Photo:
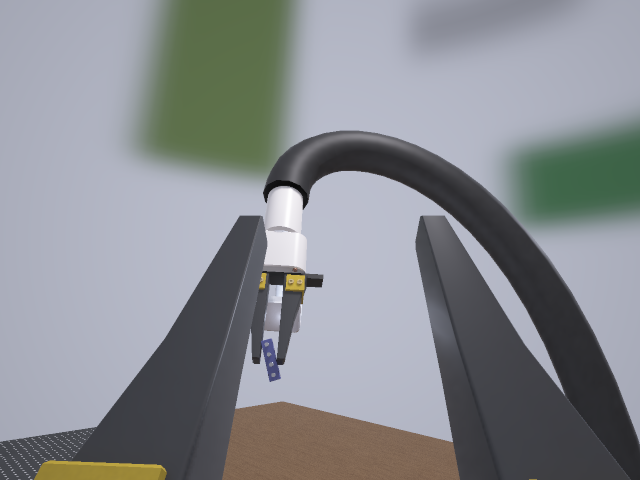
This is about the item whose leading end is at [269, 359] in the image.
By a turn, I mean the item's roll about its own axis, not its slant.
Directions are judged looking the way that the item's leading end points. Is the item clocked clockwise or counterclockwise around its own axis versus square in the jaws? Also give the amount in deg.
clockwise, 18°

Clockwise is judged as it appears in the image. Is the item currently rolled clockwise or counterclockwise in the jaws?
counterclockwise

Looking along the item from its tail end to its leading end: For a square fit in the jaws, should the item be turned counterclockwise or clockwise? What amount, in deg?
counterclockwise, 18°
